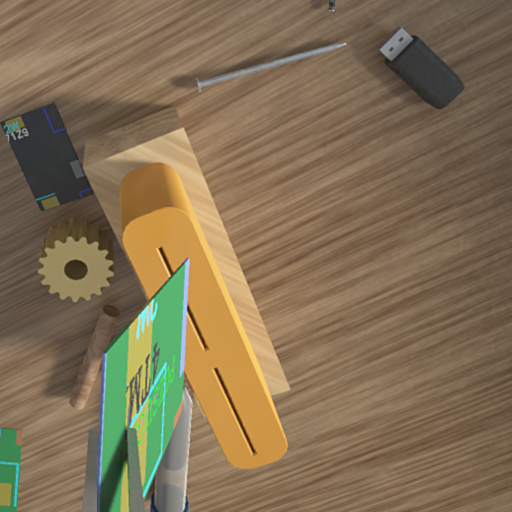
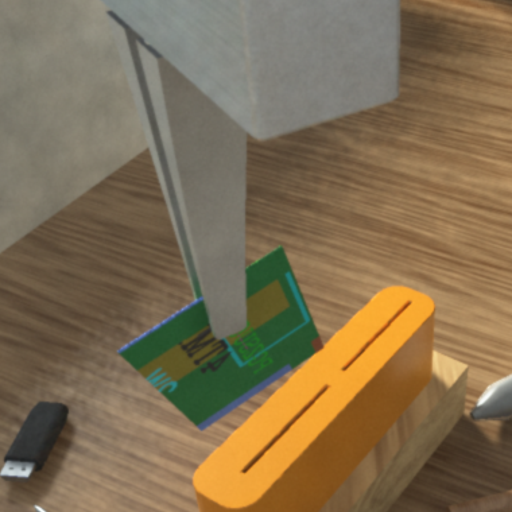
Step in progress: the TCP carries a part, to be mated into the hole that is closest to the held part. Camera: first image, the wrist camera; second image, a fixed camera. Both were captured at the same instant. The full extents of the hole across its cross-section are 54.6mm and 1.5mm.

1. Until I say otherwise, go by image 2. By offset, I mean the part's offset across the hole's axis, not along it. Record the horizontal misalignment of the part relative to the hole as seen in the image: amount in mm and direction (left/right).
7.5 mm left
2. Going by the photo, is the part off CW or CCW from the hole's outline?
It's off 23° CW.
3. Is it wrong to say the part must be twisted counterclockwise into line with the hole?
No
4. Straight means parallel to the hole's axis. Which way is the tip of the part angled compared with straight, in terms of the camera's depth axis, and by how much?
Away from the camera, 26°
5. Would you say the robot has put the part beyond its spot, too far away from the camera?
No
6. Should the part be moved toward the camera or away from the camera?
away from the camera
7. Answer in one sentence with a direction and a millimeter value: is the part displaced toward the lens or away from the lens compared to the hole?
It is displaced 8.2 mm toward the lens.
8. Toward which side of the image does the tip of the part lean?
Right
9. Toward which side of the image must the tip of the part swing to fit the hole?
Left
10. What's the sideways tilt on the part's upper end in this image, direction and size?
Left, 9°
